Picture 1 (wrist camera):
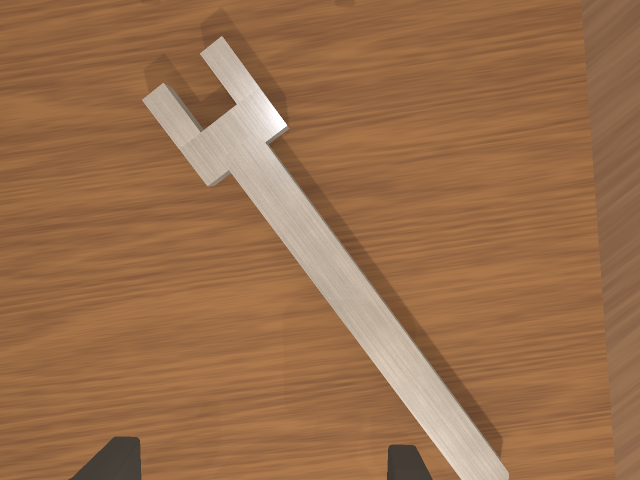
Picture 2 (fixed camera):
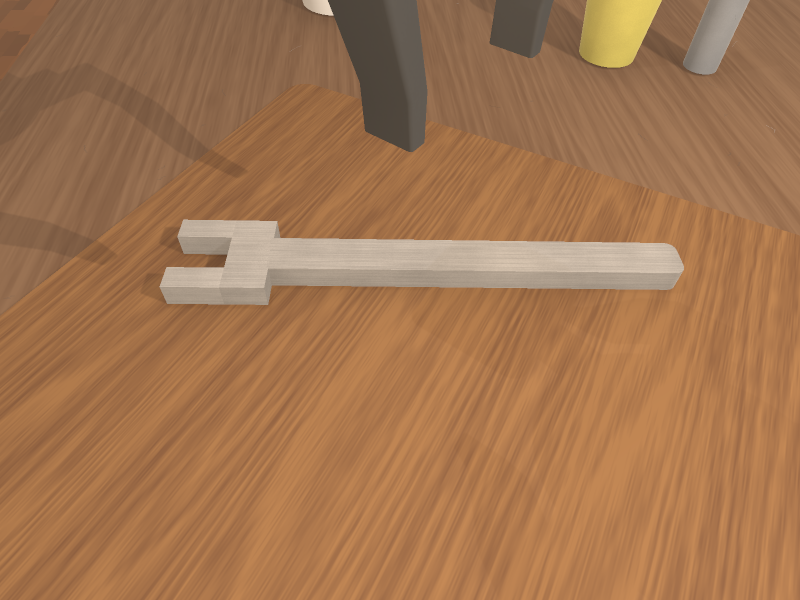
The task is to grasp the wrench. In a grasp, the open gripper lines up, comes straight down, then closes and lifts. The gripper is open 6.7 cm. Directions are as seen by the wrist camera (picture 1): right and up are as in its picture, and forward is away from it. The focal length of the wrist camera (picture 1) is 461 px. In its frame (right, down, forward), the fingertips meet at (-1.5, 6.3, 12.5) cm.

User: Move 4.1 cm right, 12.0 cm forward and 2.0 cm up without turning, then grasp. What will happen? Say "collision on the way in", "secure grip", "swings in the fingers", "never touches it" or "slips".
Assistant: swings in the fingers
